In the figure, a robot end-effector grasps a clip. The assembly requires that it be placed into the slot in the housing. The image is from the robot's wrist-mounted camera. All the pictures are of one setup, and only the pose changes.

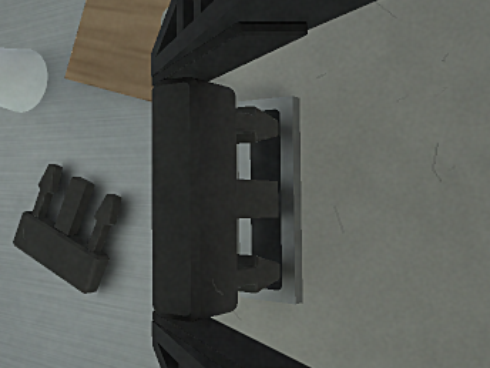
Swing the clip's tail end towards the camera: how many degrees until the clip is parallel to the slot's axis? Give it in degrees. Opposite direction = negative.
0
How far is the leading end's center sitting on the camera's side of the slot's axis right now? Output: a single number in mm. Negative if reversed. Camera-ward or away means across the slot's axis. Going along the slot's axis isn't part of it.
0
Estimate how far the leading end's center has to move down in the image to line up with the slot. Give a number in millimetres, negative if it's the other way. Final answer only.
0
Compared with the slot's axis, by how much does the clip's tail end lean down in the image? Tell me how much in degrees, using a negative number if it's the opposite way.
0
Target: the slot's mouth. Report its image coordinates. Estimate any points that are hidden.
[265, 199]

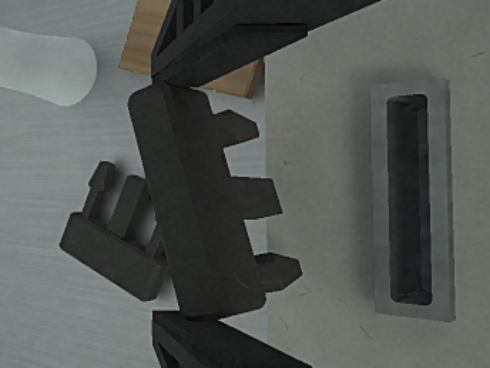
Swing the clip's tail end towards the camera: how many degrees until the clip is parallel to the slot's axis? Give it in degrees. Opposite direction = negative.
0
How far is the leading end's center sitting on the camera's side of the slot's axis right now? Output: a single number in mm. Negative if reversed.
-22
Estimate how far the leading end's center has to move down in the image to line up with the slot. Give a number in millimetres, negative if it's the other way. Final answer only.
0
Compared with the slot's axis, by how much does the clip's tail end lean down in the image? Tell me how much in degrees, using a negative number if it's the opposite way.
0
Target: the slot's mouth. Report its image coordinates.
[408, 198]

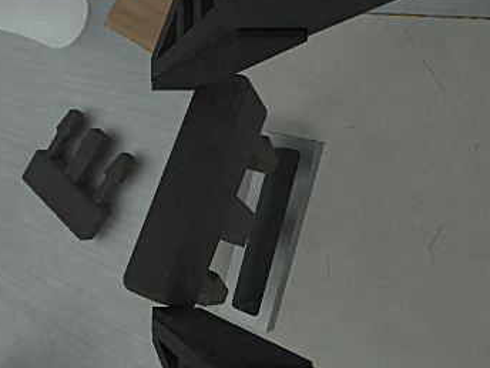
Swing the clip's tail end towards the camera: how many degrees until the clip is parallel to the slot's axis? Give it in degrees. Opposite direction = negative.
-15
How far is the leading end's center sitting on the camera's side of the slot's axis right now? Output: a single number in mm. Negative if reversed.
-3
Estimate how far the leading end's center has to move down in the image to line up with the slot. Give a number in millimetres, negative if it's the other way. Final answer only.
2
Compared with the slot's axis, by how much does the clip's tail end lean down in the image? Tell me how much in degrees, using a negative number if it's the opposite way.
-13
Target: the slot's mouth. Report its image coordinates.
[264, 232]

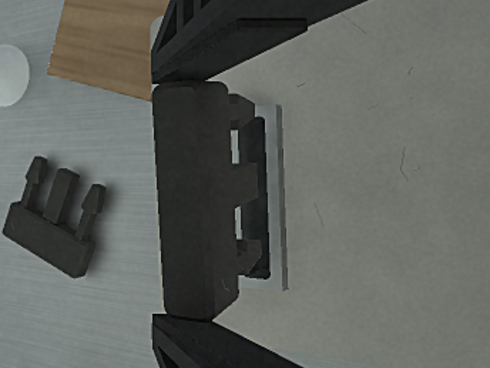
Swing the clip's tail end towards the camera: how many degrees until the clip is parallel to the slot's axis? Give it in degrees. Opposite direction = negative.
-4
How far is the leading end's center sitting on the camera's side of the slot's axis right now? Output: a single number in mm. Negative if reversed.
3
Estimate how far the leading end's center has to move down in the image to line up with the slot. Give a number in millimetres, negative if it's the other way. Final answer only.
4
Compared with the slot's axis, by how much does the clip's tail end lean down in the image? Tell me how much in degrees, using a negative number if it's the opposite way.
5
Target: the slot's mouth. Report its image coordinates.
[253, 197]

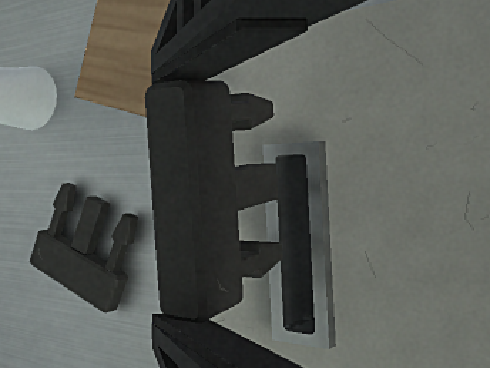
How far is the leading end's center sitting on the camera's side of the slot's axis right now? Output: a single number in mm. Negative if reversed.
-1
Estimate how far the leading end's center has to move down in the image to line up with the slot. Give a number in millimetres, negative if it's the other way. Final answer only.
13
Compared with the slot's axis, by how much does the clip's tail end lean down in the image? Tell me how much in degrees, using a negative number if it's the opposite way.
4
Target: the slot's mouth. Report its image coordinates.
[294, 243]

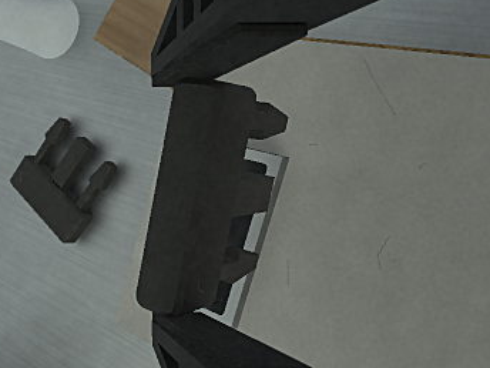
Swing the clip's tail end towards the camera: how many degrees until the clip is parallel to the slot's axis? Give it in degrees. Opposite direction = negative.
-3
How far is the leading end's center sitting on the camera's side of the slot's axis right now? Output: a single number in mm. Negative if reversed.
10
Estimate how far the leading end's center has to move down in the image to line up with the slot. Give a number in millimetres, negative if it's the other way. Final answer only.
9
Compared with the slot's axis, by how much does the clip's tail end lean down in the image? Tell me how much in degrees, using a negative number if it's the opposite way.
3
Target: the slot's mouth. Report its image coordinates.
[232, 237]

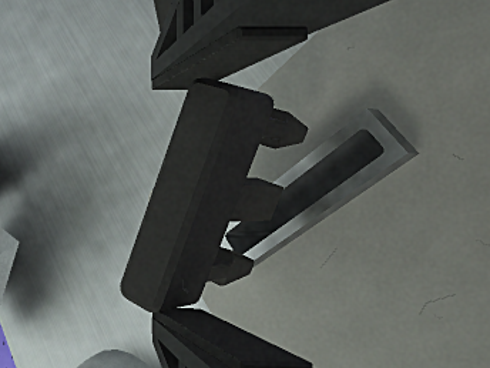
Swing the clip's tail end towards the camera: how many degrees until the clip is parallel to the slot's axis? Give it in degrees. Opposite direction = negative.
-12
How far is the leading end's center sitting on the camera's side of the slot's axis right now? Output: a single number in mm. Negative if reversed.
-4
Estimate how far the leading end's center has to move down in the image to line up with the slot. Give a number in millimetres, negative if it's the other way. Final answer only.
0
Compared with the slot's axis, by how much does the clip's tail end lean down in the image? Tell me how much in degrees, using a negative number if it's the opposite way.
-1
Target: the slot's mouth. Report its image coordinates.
[295, 198]

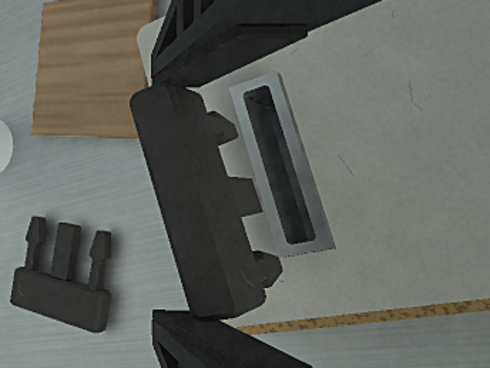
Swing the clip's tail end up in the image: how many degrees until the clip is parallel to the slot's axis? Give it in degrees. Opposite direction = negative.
2
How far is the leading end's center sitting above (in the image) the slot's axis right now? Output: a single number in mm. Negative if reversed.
-8
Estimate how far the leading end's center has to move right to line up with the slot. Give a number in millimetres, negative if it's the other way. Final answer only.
3
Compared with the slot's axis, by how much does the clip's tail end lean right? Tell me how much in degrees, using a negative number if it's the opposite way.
1
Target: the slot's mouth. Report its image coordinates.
[277, 163]
